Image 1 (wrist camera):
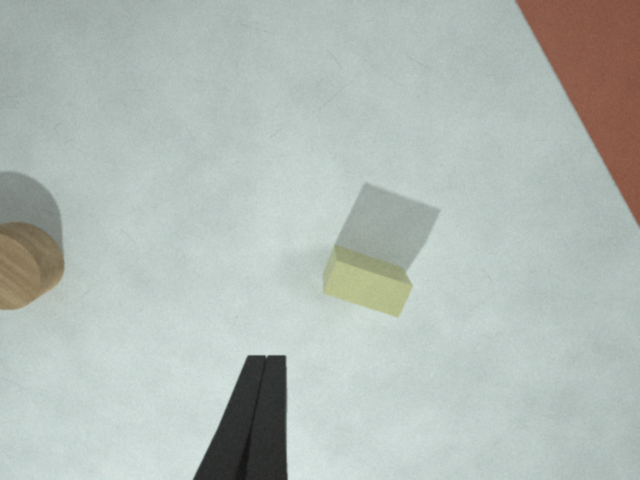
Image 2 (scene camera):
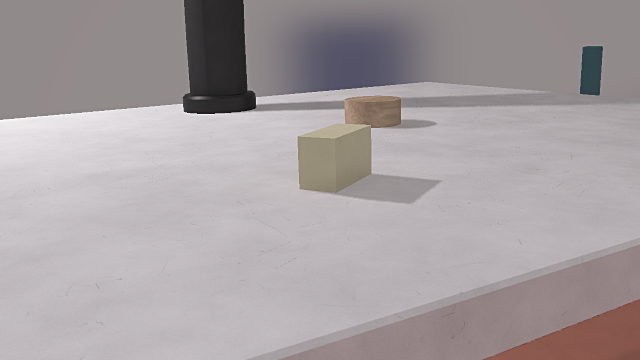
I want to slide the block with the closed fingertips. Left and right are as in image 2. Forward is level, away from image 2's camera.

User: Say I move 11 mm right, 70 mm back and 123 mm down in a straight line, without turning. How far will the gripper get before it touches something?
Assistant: All the way
